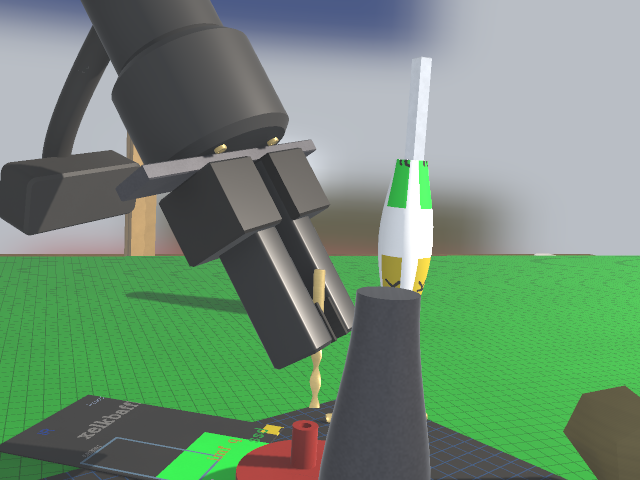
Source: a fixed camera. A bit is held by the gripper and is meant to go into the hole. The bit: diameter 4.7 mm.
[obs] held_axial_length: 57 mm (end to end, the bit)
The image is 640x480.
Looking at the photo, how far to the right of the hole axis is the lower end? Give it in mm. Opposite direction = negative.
3.2
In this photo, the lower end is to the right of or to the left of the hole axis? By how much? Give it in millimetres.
3.2 mm right
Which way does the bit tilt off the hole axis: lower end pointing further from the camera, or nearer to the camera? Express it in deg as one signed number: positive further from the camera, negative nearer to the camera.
-6
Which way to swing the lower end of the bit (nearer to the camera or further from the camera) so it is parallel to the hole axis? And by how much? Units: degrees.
6° further
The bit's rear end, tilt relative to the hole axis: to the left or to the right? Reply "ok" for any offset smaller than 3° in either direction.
ok
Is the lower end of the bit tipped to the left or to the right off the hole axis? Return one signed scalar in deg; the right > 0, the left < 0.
1
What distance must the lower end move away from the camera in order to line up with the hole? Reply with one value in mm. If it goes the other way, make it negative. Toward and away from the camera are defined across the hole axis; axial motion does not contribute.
1.8
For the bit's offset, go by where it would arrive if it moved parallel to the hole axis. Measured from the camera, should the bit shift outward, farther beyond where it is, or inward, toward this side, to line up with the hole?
Outward
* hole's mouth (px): x=305, y=425
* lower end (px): x=314, y=407
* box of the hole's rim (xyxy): [299, 422, 311, 427]
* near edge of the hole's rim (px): x=305, y=427
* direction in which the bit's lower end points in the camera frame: [-0.04, 1.00, 0.03]
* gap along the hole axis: 8.7 mm
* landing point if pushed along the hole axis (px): x=313, y=427
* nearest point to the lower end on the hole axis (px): x=306, y=405
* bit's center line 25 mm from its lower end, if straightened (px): x=318, y=348
